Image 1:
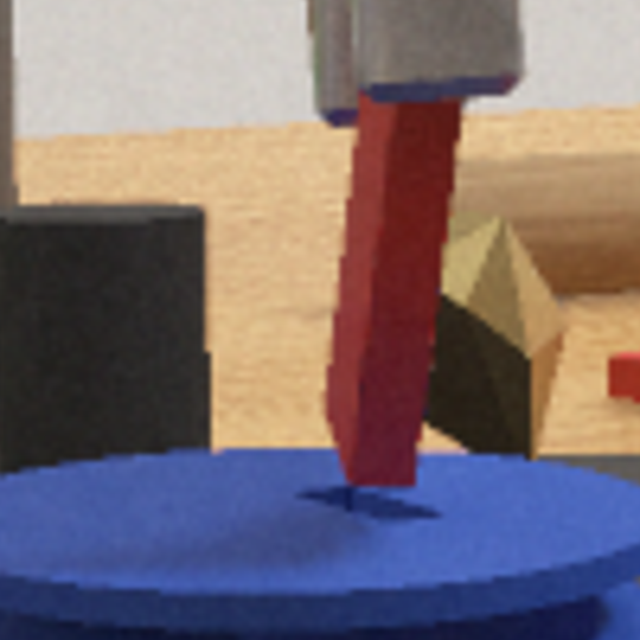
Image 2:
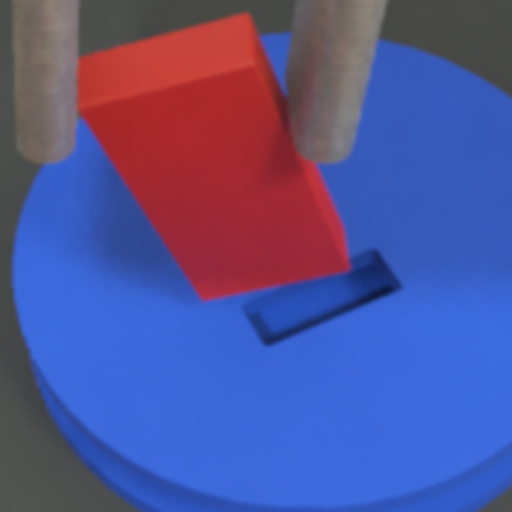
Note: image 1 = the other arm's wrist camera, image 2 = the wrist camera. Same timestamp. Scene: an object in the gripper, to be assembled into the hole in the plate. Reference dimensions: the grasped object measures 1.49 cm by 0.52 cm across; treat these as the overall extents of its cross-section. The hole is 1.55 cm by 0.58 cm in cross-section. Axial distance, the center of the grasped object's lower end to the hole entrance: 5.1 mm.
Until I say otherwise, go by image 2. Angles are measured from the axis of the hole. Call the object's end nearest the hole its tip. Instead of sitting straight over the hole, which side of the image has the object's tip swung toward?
Right
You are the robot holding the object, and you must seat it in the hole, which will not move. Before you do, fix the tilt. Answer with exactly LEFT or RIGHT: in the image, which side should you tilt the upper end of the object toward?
RIGHT
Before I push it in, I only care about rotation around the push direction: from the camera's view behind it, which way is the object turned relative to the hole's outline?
Clockwise
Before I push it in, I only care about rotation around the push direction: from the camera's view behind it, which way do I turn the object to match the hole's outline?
Counterclockwise
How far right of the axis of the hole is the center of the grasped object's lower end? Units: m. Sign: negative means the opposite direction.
-0.0047
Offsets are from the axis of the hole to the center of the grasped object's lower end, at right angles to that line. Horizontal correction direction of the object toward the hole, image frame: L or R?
R
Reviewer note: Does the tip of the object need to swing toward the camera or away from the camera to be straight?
The tip needs to swing 6° toward the camera.
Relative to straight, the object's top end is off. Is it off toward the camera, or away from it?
toward
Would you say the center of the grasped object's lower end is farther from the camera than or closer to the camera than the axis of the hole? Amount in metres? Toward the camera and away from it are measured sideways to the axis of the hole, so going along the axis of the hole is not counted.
Farther, 0.0004 m
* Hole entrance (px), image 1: (369, 503)
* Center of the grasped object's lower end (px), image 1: (367, 451)
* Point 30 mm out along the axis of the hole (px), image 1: (364, 125)
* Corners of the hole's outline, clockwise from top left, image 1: (289, 492), (351, 485), (451, 515), (388, 523)
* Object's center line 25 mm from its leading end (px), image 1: (404, 144)
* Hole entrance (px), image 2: (321, 296)
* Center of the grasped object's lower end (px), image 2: (272, 265)
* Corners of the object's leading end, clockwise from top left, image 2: (198, 257), (344, 226), (351, 272), (202, 303)
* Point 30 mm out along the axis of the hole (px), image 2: (323, 100)
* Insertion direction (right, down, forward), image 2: [0.14, 0.58, 0.80]
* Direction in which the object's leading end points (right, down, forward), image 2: [0.37, 0.47, 0.80]
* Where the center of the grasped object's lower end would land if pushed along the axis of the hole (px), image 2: (273, 293)
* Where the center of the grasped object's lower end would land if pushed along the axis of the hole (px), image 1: (367, 515)
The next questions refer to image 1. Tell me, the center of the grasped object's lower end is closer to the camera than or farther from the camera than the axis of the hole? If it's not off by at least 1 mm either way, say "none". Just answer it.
Closer
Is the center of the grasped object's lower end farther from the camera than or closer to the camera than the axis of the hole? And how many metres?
Closer, 0.0048 m
